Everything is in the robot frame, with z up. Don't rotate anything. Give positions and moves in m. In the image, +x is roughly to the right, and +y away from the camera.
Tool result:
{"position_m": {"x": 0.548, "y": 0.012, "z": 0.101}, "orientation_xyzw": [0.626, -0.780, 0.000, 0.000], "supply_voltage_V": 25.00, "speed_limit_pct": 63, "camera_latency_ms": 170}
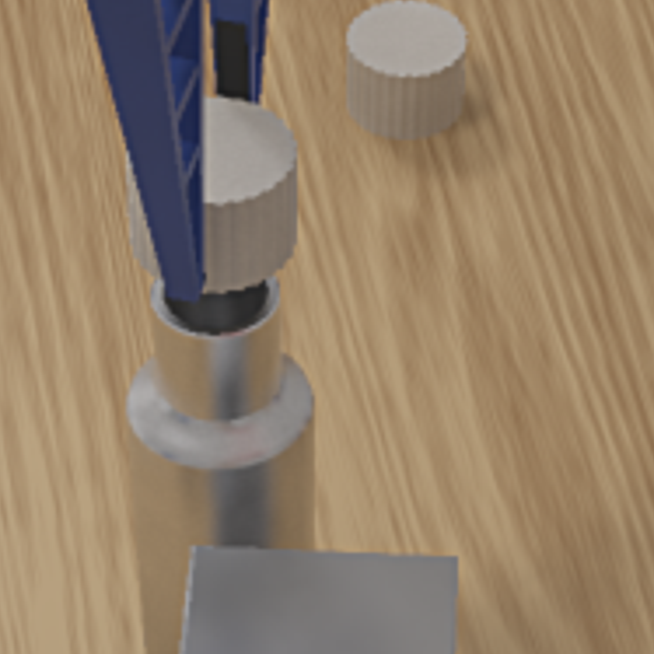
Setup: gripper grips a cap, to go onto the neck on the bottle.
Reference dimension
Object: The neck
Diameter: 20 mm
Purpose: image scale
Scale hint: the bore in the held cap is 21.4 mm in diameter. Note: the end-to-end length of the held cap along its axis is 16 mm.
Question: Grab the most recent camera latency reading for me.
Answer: 170 ms
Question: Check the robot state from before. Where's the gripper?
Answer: {"x": 0.548, "y": 0.012, "z": 0.101}
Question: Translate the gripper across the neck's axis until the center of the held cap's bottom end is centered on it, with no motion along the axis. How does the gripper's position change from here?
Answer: {"x": 0.000, "y": 0.000, "z": 0.000}
